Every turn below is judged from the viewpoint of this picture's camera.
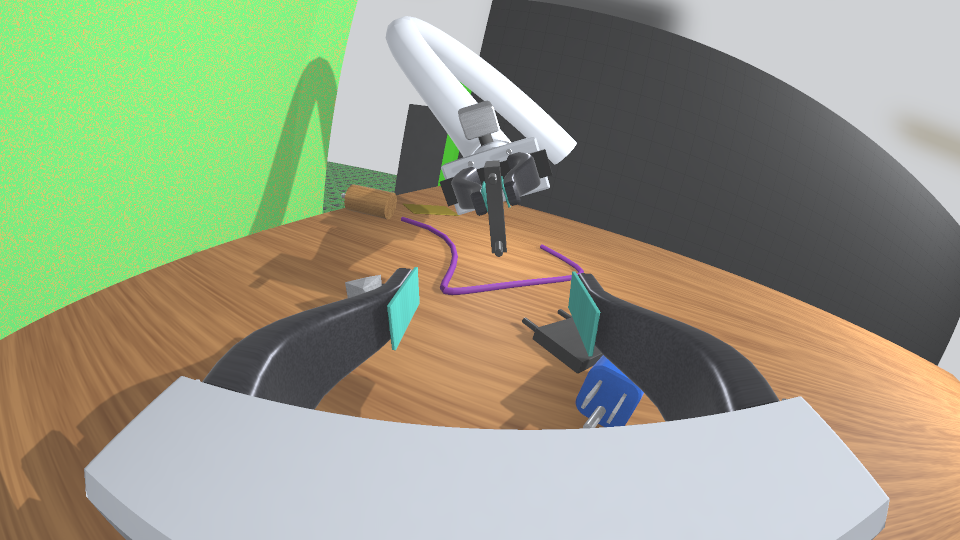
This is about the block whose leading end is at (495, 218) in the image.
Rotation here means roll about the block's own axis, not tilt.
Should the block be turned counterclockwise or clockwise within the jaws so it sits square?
counterclockwise

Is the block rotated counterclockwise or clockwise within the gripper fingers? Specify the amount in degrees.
13° clockwise
